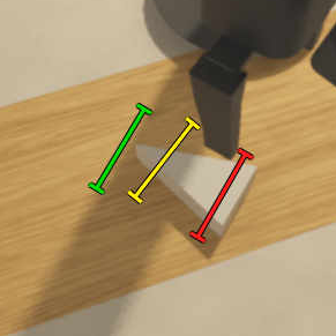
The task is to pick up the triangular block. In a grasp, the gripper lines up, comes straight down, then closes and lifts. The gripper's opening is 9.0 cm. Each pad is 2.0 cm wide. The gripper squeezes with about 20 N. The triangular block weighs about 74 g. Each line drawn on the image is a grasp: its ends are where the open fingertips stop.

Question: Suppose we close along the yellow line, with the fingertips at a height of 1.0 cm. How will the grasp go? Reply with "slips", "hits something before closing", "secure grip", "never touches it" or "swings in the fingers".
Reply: secure grip
